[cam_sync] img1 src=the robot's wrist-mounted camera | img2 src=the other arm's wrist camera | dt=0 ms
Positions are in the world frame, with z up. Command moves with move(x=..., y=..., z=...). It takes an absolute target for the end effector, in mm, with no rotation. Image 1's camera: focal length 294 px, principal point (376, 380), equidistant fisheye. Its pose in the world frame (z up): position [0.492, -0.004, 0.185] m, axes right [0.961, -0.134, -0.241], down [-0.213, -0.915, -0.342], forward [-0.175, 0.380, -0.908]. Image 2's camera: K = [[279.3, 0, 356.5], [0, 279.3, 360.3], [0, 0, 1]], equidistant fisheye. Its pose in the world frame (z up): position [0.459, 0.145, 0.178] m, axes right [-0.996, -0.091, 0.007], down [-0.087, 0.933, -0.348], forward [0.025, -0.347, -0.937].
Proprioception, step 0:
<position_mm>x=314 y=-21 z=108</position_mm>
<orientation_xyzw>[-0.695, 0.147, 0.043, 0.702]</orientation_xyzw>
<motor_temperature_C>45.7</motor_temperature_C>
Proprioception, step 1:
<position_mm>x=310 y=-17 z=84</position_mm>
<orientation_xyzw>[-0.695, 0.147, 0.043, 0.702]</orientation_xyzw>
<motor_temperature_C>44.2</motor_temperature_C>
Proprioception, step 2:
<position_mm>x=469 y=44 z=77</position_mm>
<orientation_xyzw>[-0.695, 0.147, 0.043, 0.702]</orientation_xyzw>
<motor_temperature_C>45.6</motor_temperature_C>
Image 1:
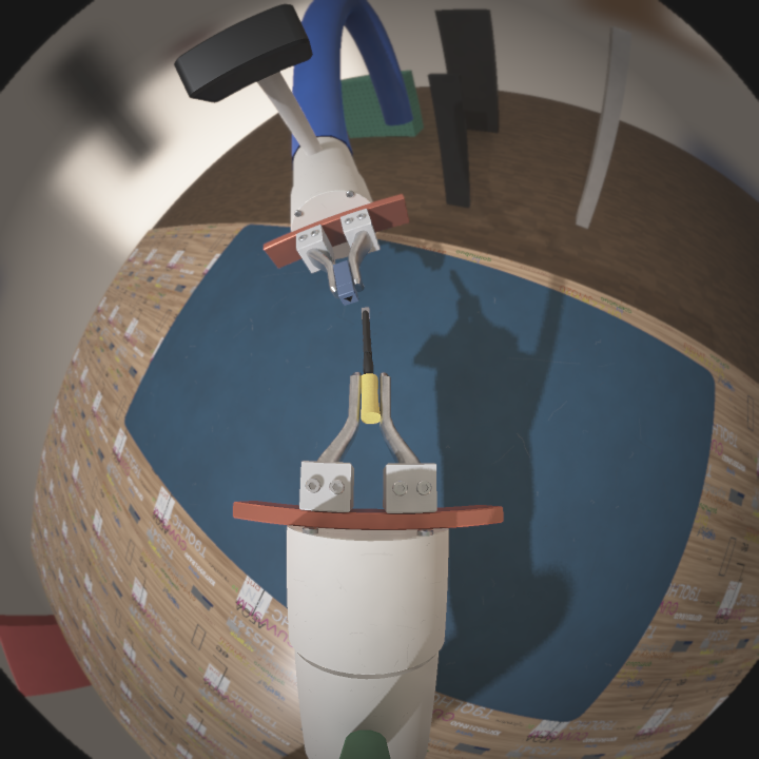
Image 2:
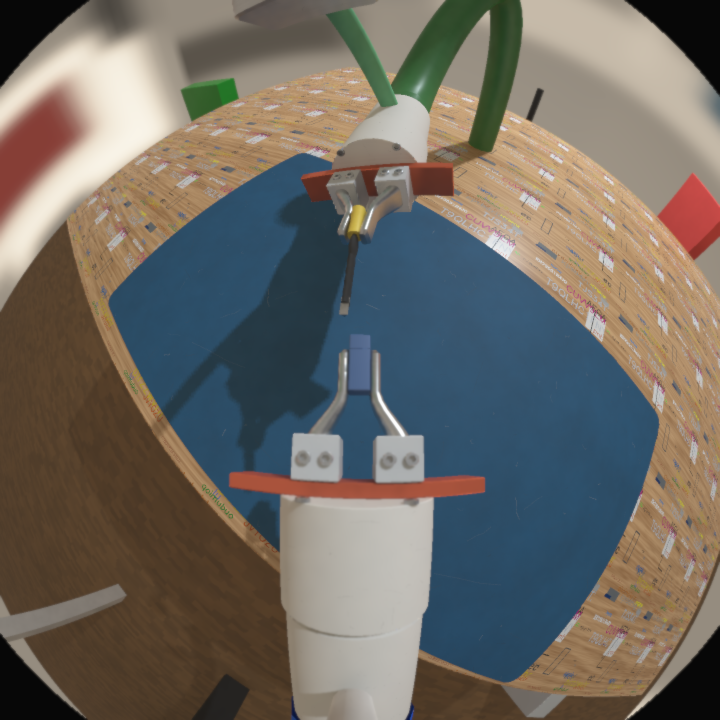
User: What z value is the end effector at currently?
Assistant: 77
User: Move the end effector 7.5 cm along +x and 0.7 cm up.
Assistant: move(x=544, y=44, z=84)
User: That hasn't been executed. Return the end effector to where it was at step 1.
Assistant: move(x=310, y=-17, z=84)
